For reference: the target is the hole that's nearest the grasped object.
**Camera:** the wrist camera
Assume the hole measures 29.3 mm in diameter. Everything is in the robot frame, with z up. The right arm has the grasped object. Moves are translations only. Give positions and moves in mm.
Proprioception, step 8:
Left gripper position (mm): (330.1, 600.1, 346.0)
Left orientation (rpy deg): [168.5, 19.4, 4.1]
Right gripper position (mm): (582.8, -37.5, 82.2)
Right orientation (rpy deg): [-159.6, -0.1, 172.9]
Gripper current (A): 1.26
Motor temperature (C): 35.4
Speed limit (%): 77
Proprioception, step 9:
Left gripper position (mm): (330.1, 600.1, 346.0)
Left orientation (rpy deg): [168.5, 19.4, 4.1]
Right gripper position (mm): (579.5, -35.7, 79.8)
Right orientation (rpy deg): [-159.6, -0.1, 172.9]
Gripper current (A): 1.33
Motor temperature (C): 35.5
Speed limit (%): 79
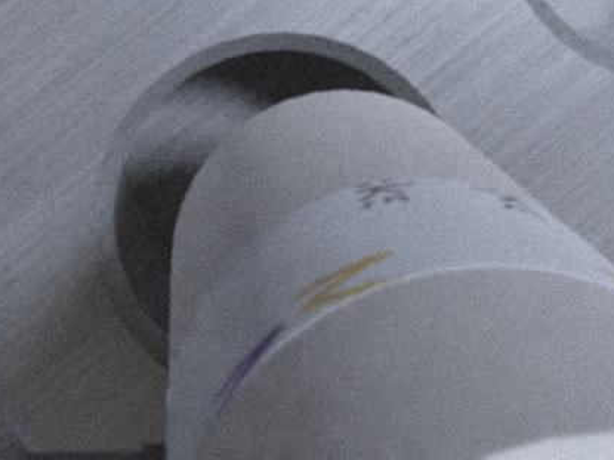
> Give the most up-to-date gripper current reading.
1.33 A
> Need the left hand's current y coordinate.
600.1 mm
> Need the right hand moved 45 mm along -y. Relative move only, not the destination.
(0.0, -45.0, 0.0)
